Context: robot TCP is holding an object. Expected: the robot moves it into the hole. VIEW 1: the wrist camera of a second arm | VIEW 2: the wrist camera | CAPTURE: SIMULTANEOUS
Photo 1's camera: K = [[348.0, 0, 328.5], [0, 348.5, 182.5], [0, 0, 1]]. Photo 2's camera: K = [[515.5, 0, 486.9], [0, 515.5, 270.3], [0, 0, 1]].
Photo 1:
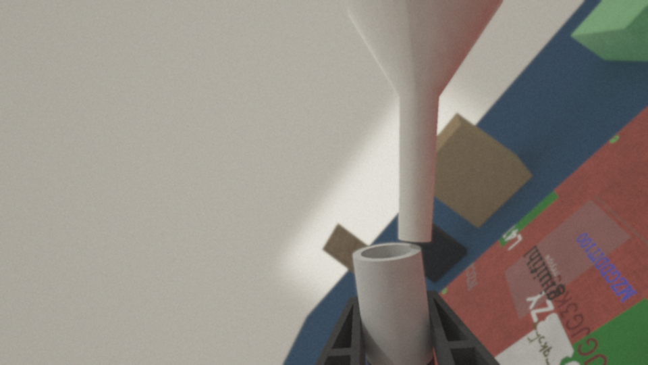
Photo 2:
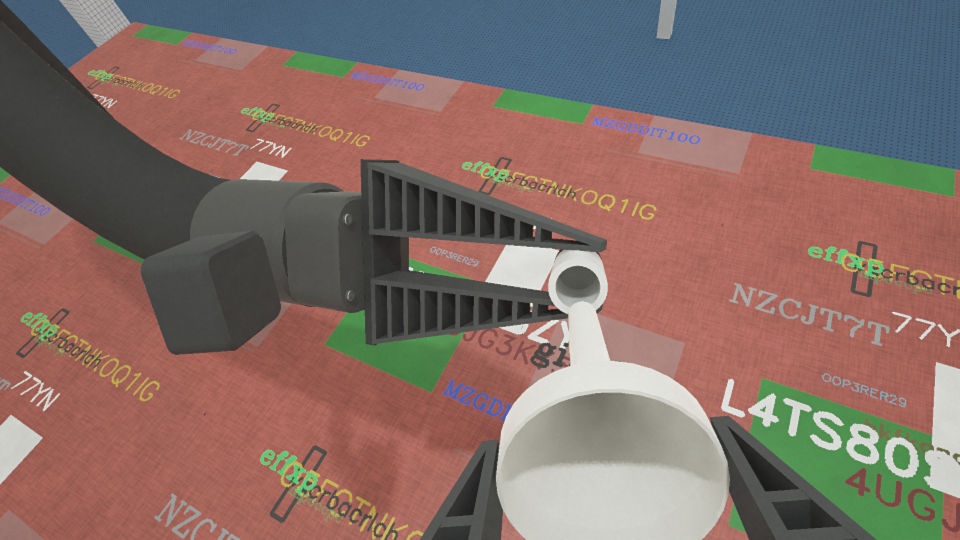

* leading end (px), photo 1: [414, 239]
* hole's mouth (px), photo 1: [386, 251]
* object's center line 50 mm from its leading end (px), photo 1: [419, 75]
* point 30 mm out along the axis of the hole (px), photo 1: [373, 152]
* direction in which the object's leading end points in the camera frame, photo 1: [-0.04, 1.00, -0.01]
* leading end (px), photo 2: [582, 314]
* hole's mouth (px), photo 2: [577, 287]
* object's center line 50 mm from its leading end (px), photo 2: [595, 397]
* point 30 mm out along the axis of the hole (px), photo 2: [577, 310]
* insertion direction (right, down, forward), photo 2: [0.17, -0.19, 0.97]
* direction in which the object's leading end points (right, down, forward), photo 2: [0.10, -0.35, 0.93]
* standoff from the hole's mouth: 2.2 mm
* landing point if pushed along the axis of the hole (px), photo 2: [582, 312]
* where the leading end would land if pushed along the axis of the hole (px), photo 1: [415, 246]

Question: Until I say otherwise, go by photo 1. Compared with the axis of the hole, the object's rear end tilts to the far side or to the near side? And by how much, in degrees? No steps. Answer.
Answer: far side, 5°

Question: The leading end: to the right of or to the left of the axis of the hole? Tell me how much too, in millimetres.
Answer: right, 8.8 mm

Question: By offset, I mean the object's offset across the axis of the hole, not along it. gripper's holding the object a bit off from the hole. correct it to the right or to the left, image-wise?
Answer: to the left

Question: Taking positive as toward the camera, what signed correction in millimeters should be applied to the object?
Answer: +2.4 mm

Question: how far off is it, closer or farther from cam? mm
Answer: farther, 2.4 mm

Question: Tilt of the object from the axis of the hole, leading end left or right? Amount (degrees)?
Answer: left, 9°
